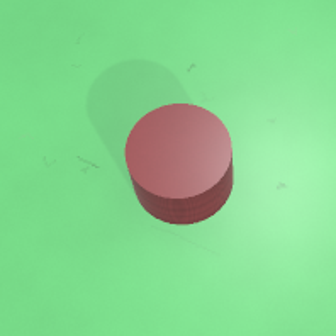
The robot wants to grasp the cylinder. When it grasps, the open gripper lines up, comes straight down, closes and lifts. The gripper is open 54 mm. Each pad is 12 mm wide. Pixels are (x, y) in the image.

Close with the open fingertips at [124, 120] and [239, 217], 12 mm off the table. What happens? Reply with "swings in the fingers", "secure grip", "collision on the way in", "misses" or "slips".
secure grip
